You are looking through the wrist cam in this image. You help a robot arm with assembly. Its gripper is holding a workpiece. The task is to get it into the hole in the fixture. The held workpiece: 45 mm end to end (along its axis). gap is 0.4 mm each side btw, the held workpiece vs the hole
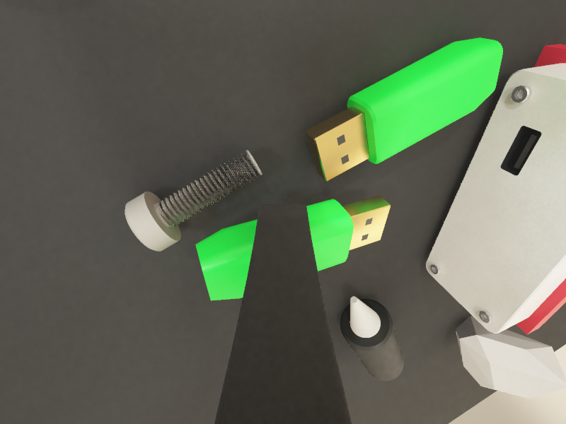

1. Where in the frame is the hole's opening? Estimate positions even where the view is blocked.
[519, 151]
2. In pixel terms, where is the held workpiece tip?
[380, 218]
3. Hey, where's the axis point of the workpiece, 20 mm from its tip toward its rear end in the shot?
[310, 239]
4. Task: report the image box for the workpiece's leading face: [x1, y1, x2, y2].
[370, 194, 391, 240]
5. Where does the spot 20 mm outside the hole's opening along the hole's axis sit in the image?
[464, 166]
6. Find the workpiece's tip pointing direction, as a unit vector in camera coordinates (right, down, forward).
[0.92, -0.25, 0.29]
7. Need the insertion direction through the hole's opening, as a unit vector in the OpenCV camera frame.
[0.92, -0.25, 0.29]
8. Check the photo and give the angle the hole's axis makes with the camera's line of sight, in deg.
33.1
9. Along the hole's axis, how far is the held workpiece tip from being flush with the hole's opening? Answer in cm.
4.1 cm
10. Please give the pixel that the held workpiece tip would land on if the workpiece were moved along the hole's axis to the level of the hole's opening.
[494, 182]
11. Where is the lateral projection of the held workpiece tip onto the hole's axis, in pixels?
[395, 185]
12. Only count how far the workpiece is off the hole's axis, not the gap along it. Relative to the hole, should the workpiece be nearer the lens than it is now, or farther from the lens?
Nearer
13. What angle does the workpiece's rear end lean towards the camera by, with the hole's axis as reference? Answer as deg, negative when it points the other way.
0.0
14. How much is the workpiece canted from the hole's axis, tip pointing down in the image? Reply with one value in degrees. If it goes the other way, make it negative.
0.0
